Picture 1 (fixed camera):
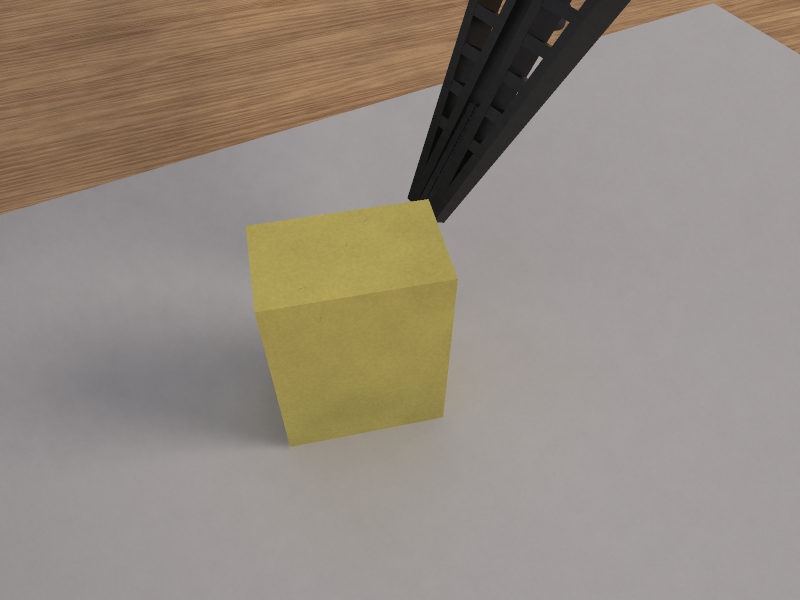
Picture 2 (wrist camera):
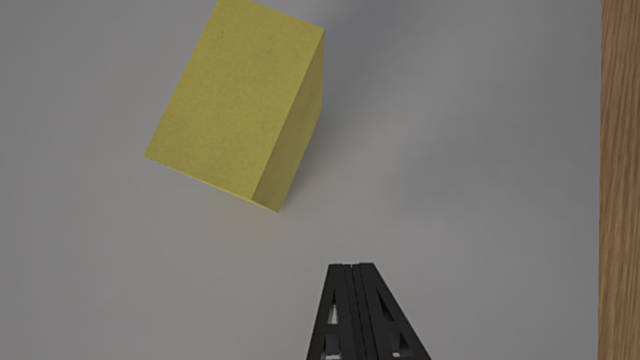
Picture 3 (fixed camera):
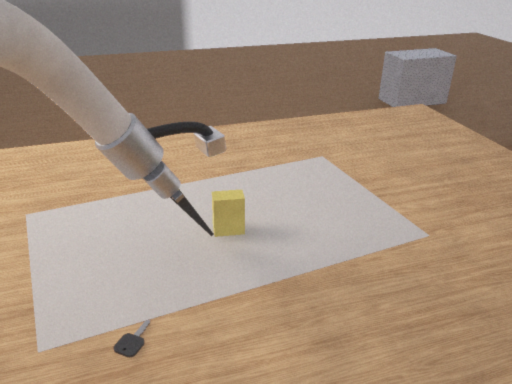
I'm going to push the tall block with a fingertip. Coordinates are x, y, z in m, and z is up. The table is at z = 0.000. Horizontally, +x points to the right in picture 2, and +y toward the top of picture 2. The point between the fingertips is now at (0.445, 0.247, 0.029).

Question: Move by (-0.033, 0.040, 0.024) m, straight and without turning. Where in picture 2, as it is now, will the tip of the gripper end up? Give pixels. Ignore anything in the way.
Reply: (231, 119)

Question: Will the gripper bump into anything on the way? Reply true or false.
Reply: true

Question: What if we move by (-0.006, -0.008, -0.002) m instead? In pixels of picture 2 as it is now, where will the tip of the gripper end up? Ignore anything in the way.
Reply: (330, 296)

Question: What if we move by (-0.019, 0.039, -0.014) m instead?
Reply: (293, 153)

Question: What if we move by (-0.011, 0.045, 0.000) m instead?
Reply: (314, 128)

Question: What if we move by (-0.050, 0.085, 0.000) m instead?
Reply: (201, 15)

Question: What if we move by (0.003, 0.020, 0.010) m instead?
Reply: (364, 203)
